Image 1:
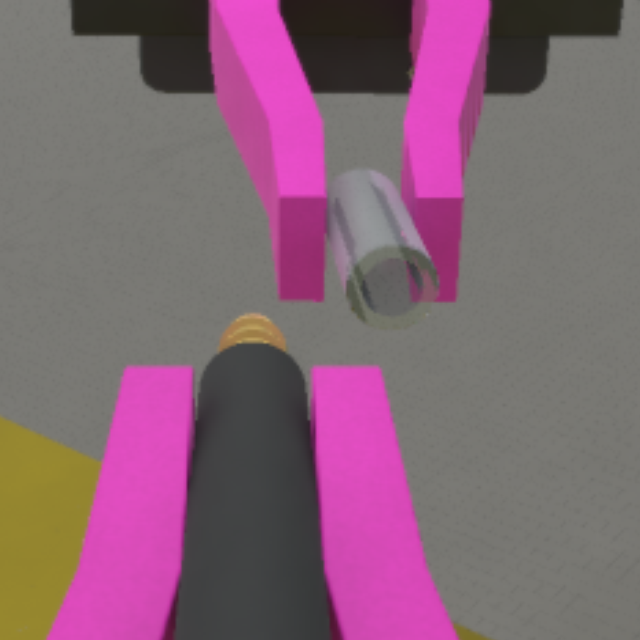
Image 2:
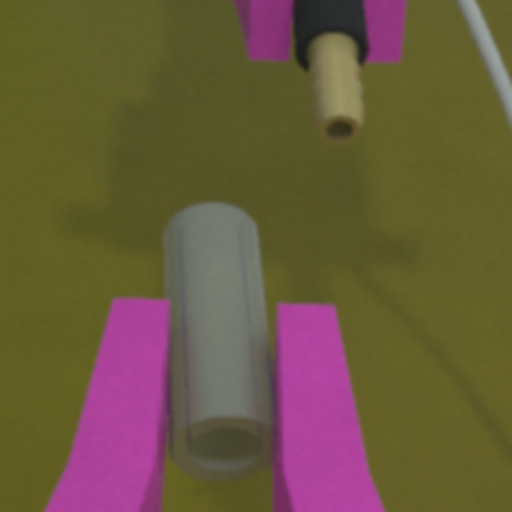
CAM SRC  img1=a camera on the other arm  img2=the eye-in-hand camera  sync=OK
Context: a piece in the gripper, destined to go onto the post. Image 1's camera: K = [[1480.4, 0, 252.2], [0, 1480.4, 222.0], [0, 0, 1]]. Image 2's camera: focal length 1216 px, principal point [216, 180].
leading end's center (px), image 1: [392, 287]
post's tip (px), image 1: [252, 338]
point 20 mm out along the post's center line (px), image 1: [252, 290]
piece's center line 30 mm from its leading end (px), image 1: [364, 217]
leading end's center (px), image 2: [210, 235]
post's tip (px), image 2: [339, 130]
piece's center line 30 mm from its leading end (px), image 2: [222, 413]
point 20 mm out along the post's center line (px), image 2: [348, 232]
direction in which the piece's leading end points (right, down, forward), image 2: [-0.05, -0.67, 0.74]
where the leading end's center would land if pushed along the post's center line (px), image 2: [211, 128]
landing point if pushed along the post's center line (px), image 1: [408, 338]

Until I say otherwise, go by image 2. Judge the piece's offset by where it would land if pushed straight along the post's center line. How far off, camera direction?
1.6 mm too close to the camera.

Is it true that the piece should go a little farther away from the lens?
Yes

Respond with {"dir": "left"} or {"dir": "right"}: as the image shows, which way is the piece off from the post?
{"dir": "left"}

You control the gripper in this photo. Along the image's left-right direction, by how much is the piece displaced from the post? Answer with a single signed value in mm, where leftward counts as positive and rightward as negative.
+18.9 mm

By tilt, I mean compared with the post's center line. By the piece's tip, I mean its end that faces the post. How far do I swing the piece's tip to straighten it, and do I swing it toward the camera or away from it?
4°, toward the camera

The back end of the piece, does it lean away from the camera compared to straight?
No

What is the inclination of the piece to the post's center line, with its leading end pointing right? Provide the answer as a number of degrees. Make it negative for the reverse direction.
-3

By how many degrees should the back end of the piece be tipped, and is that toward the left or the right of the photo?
3°, toward the left.
